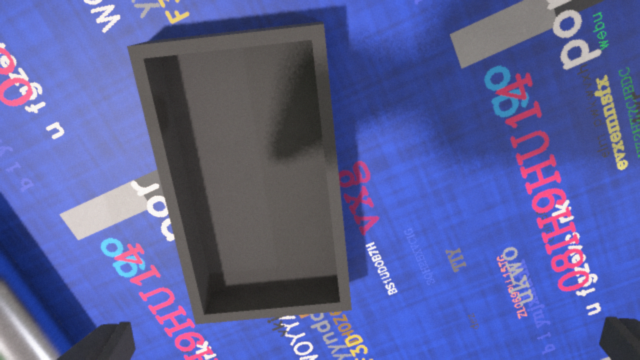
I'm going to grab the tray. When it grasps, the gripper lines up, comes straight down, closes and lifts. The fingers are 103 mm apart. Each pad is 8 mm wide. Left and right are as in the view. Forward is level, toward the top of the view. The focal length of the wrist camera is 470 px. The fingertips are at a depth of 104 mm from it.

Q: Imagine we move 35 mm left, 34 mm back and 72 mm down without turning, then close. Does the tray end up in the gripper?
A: Yes.
